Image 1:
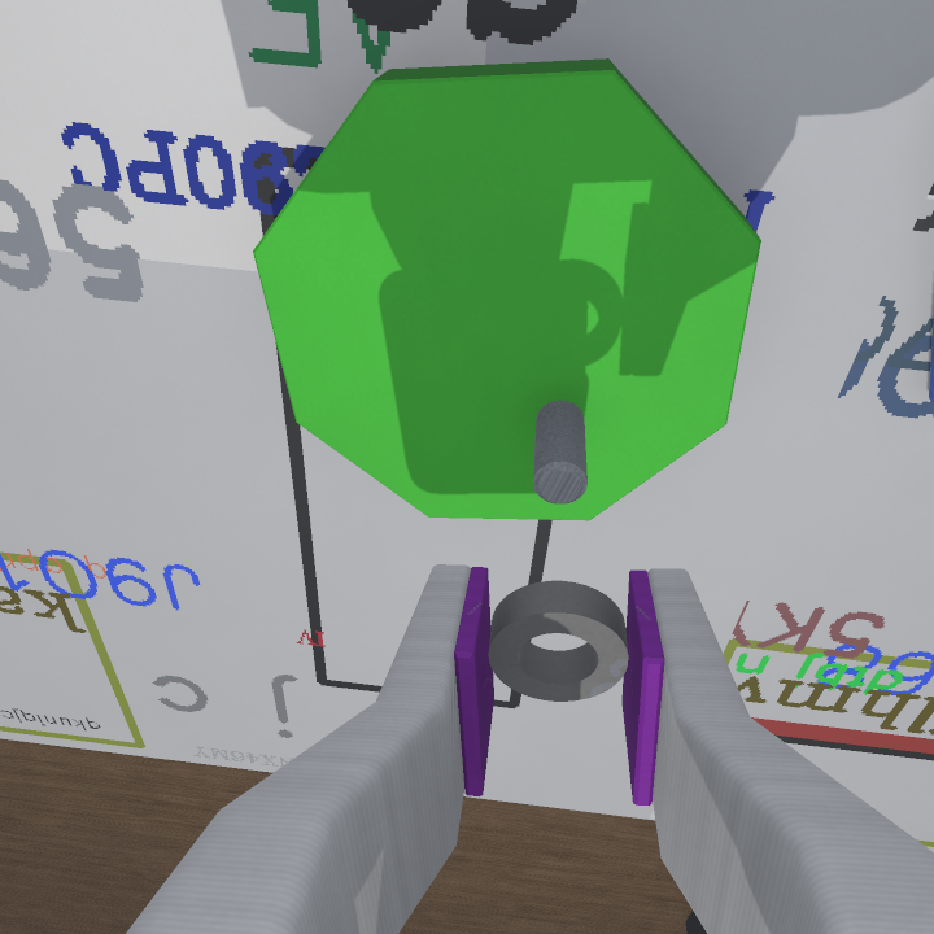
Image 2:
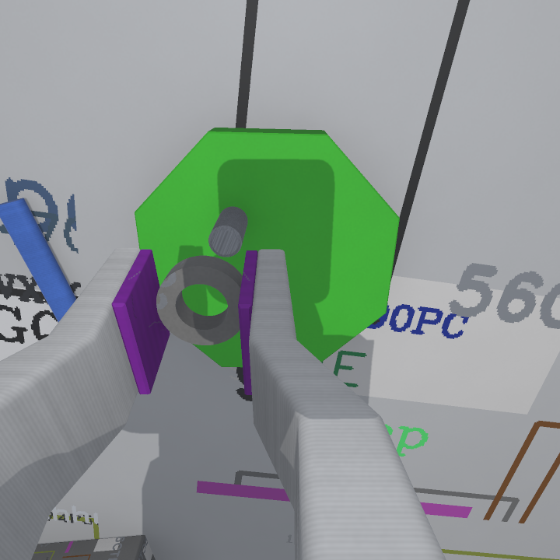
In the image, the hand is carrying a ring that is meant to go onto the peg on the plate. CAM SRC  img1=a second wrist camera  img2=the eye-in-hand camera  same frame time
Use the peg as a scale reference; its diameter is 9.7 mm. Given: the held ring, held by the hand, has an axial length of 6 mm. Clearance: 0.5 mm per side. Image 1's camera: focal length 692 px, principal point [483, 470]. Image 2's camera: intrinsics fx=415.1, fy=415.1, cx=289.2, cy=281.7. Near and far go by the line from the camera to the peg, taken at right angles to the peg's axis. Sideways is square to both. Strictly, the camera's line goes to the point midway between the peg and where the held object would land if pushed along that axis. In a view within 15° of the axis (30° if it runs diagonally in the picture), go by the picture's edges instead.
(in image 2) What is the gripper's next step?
It's lined up and straight, so slide it straight on.
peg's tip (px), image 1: [560, 487]
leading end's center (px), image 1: [557, 625]
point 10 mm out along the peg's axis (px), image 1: [560, 525]
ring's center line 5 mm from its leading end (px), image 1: [557, 654]
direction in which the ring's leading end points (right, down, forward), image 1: [0.09, -0.60, 0.80]
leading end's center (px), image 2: [206, 294]
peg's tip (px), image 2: [224, 243]
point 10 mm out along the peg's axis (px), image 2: [219, 256]
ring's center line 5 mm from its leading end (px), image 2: [202, 305]
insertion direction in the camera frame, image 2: [-0.01, -0.43, 0.90]
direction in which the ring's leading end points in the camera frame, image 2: [0.00, -0.43, 0.90]
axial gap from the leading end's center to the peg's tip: 32 mm
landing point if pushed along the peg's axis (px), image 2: [225, 244]
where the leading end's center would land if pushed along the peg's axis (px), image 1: [558, 486]
